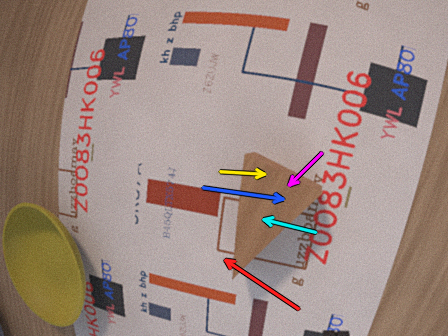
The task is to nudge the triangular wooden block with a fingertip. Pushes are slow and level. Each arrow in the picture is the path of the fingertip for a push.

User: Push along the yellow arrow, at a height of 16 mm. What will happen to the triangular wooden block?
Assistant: It slides, and turns clockwise by about 25° (seen from above).
